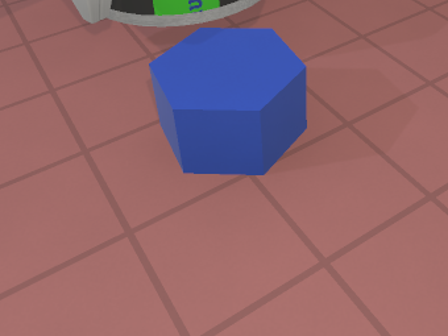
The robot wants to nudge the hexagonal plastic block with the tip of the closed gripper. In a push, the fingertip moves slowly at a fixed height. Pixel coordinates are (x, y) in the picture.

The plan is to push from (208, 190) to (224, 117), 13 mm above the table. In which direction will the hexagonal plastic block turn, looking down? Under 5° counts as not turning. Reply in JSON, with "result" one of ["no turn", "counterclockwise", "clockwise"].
{"result": "no turn"}

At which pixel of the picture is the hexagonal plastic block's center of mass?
(230, 97)

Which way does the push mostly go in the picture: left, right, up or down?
up
